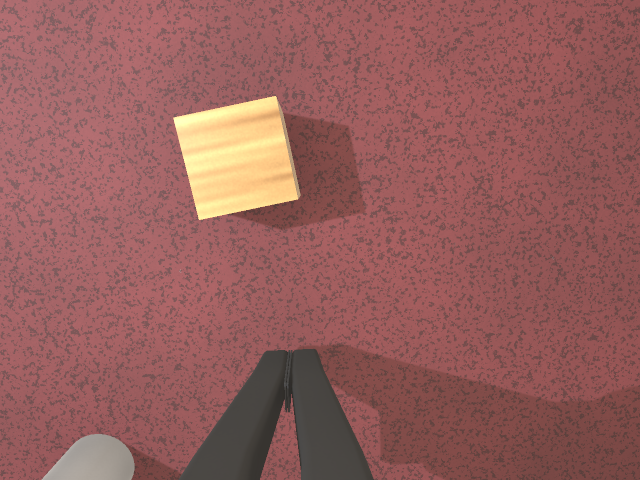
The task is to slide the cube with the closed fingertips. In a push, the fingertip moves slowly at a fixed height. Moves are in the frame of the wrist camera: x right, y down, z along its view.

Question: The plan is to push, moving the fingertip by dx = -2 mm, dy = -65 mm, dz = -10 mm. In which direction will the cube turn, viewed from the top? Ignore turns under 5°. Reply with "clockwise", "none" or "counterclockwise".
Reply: counterclockwise

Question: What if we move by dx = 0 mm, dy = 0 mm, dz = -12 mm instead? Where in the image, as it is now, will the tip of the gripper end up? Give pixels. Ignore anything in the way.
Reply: (288, 372)

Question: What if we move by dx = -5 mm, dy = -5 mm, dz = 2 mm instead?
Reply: (277, 347)

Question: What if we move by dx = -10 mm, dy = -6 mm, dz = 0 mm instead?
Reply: (264, 346)
